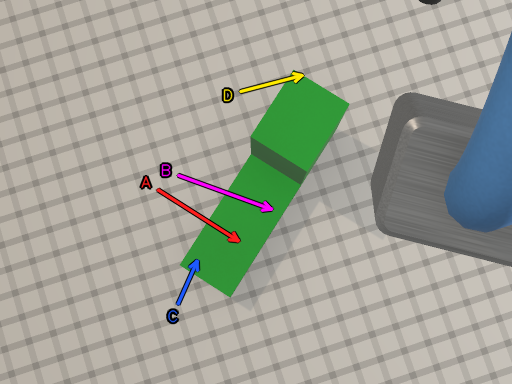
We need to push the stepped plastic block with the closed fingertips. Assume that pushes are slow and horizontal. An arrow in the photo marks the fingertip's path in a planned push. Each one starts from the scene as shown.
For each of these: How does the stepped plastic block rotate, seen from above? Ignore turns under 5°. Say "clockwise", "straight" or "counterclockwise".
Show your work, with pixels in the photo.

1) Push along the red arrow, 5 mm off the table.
Center of mass: (278, 163)
Path: (158, 190) to (238, 240)
Looking along the push, its line passes 43 mm right of the center of mass.
Pushing on the right turns it counterclockwise.
Answer: counterclockwise

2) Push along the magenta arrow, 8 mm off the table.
Center of mass: (278, 163)
Path: (178, 175) to (271, 209)
Looking along the push, its line passes 21 mm right of the center of mass.
Pushing on the right turns it counterclockwise.
Answer: counterclockwise
